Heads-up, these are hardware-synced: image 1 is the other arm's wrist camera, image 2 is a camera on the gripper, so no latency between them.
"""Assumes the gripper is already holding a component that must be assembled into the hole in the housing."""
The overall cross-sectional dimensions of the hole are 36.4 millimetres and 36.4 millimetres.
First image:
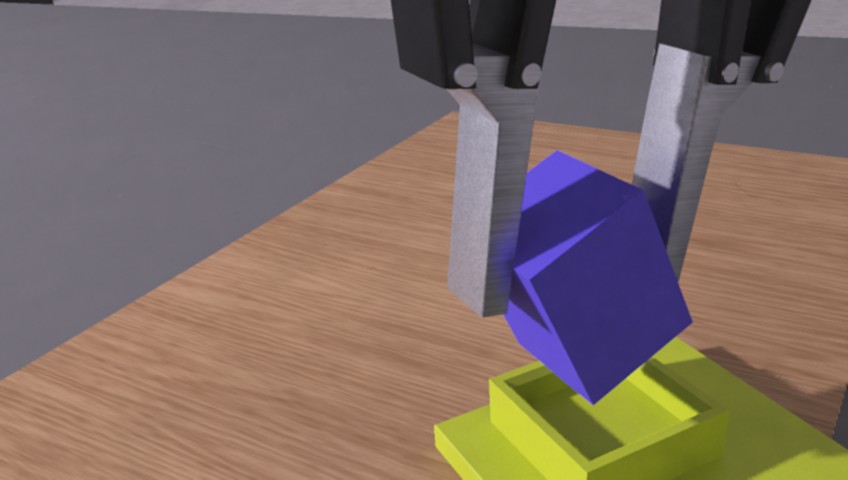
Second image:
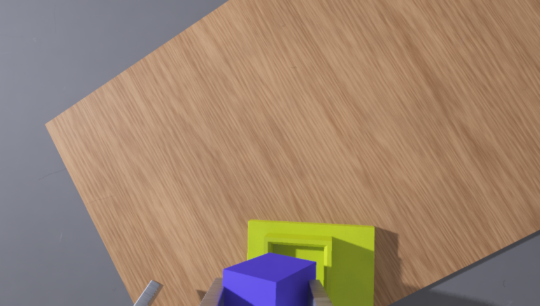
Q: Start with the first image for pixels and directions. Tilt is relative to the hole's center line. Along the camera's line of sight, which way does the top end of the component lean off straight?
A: Toward the camera
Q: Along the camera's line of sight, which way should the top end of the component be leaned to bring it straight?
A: Away from the camera
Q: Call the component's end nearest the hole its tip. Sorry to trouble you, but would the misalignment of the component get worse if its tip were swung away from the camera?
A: Yes
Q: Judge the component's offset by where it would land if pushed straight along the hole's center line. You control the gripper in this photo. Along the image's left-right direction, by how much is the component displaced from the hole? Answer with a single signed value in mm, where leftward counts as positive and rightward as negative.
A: +0.9 mm
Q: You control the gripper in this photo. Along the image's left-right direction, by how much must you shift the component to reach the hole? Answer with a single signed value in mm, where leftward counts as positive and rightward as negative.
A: -0.9 mm
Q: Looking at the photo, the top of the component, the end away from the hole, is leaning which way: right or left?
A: left
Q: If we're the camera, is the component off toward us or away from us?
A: toward us
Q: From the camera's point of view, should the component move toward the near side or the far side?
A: Toward the far side.
